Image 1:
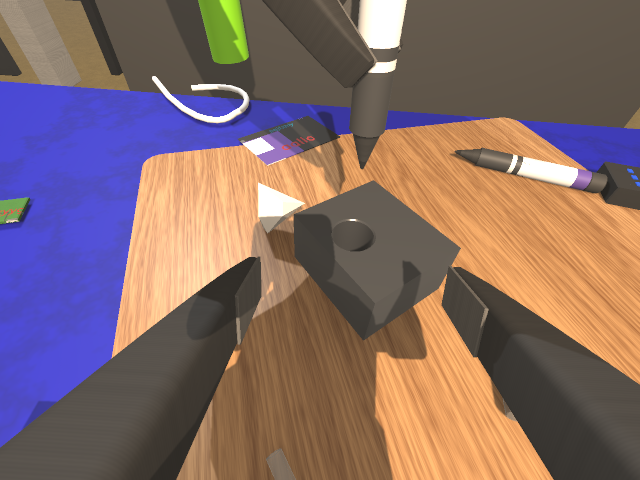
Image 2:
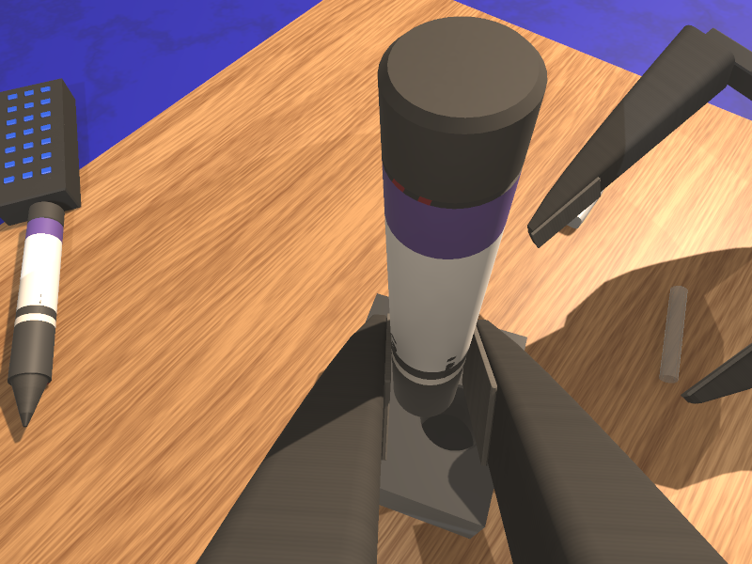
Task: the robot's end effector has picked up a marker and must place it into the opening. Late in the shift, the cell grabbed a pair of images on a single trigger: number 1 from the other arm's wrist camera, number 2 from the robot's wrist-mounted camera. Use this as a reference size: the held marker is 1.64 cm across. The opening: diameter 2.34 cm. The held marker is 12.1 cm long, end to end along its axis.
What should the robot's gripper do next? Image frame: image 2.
Tilt the marker's top 3 degrees farther from the camera, pivoting on its bottom. Move the marker 10.4 mm right and 10.7 mm farther from the camera. Then push it straight in.
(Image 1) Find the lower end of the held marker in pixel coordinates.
(361, 168)
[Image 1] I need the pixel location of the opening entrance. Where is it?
(353, 234)
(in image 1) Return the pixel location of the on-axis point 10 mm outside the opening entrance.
(355, 221)
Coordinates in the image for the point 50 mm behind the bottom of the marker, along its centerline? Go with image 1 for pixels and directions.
(375, 58)
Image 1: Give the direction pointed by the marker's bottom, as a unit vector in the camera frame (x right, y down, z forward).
[-0.02, 0.71, 0.71]
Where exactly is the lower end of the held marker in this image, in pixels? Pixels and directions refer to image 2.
(421, 407)
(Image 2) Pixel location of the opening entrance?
(453, 416)
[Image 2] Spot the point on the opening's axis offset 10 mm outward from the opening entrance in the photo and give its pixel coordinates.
(456, 408)
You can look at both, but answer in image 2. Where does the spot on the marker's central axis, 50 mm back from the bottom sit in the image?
(429, 344)
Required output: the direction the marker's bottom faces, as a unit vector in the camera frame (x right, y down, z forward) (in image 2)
[0.05, 0.49, 0.87]
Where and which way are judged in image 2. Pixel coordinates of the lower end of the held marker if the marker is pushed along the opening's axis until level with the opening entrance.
(417, 437)
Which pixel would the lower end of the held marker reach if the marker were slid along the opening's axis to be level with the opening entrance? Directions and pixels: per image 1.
(354, 216)
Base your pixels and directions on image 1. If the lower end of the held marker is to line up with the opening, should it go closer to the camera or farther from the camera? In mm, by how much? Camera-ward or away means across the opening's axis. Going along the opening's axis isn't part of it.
closer, 14.9 mm
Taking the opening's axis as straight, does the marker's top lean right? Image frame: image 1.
no
